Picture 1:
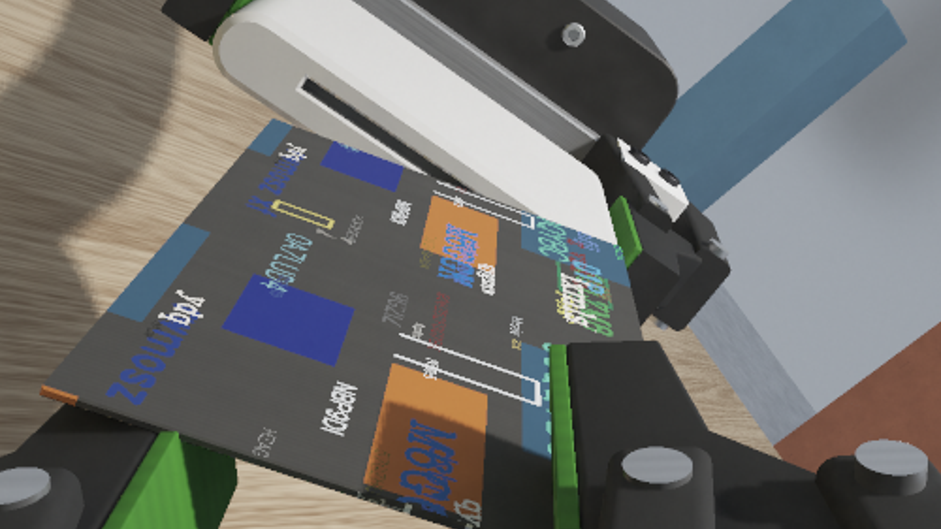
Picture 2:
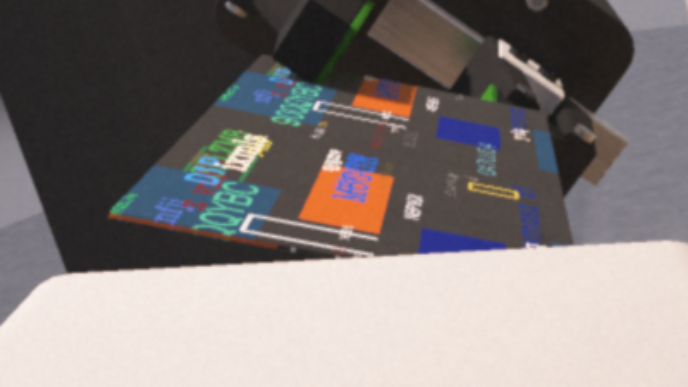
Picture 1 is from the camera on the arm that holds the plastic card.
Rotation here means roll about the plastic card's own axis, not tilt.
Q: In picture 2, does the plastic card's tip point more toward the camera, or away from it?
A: Toward

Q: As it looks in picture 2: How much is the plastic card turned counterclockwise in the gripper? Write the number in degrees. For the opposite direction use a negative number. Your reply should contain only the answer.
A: 23

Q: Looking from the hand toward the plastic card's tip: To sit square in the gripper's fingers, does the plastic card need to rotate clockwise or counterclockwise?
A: Counterclockwise

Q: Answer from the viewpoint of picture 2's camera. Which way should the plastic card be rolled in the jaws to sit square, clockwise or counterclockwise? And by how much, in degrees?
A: Clockwise, 23°
